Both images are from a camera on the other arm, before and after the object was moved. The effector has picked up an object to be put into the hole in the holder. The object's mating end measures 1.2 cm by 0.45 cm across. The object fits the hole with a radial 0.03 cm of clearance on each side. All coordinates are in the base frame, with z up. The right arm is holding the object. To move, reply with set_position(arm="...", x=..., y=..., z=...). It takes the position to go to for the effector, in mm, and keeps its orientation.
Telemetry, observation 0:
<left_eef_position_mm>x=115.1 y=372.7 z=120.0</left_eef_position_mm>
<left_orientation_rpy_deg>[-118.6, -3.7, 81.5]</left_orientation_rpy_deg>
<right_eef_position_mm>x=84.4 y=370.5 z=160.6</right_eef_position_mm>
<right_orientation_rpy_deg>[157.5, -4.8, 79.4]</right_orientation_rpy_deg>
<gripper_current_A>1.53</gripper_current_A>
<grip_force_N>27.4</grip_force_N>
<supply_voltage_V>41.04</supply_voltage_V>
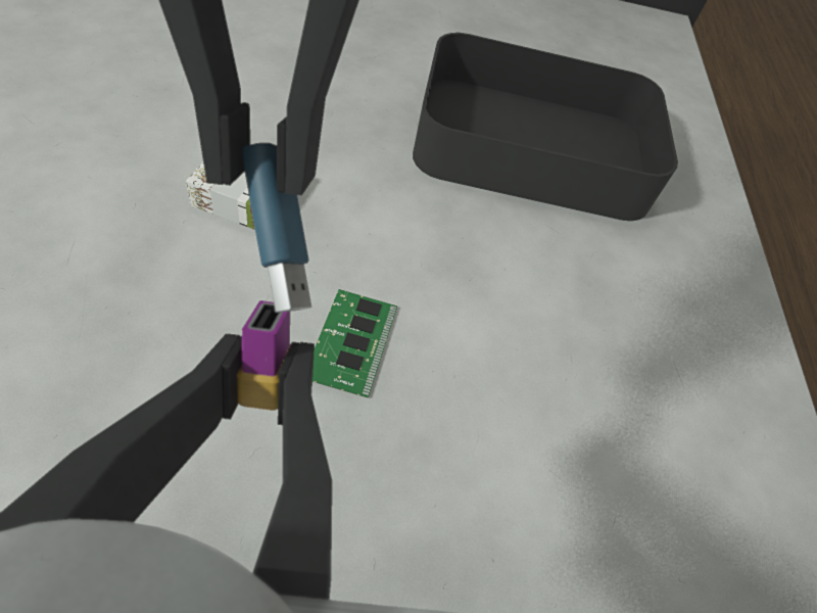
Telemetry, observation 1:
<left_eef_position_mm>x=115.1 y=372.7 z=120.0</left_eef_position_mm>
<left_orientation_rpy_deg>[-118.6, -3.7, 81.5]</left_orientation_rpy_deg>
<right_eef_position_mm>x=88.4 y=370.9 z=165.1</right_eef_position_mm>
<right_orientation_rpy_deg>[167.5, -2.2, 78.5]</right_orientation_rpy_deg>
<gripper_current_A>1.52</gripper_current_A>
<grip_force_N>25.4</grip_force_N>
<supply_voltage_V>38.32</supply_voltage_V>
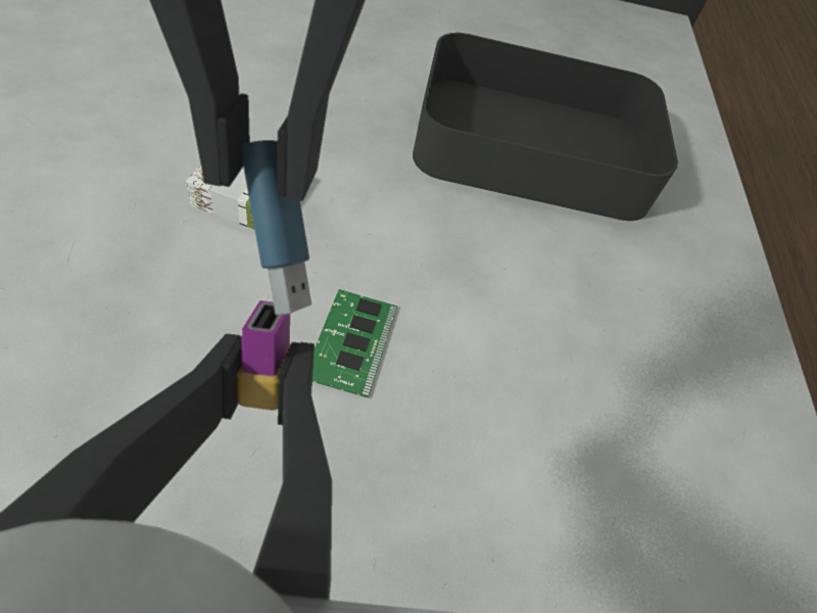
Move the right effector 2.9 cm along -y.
set_position(arm="right", x=88.4, y=341.9, z=165.1)
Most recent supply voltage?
38.32 V
